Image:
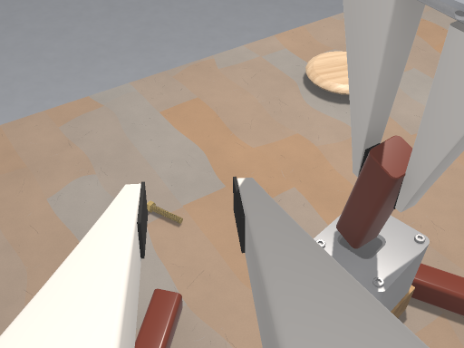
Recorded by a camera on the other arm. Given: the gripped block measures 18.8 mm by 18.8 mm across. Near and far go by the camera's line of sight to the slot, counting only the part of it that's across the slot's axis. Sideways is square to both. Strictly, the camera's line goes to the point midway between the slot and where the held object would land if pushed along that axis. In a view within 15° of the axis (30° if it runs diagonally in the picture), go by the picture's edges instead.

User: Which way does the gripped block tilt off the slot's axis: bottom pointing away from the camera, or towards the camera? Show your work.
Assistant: Bottom at (356, 230)
50 mm back along its center line: (379, 187)
If it were straight, that would be at (375, 165)
The difference has a component of 17.6 px towards the camera
At about 1.28 px/mm, that's 17.6 / 1.28 = 13.8 mm
Its top leans asin(13.8 / 50) = 16° that way, so its bottom points away from the camera
Answer: Away
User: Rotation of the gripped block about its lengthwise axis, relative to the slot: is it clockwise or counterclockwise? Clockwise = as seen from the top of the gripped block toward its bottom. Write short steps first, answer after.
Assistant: Across its bottom, its midline runs from (346, 218) to (366, 242)
Matched to the slot, that would run from (344, 220) to (369, 240)
So it's rolled about 13° clockwise
Answer: Clockwise
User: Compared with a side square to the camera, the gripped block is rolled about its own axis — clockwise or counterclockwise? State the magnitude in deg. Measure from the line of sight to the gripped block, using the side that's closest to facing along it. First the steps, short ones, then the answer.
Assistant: Across its bottom, its midline runs from (346, 218) to (366, 242)
Square to the camera, that would run from (342, 223) to (371, 237)
So it's rolled about 26° clockwise
Answer: Clockwise, 26°
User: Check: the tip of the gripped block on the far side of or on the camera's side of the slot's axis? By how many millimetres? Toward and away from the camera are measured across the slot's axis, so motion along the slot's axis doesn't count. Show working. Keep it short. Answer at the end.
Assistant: Bottom at (356, 230), slot at (361, 240)
Gap along the axis ≈ 3.4 mm
Pushed straight in, it lands at (355, 234)
Its miss has a component of 4.2 px away from the camera
Scale that way ≈ 1.25 px/mm
Offset = 4.2 / 1.25 = 3.4 mm
Answer: Far side, 3.4 mm
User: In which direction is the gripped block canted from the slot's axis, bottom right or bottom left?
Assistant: Left
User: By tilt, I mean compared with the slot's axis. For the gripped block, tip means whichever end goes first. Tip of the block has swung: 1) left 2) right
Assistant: 1
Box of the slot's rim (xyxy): [337, 222, 385, 259]
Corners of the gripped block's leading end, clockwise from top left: (334, 226), (358, 211), (378, 234), (354, 250)
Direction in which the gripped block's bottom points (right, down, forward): [0.02, 0.49, 0.87]
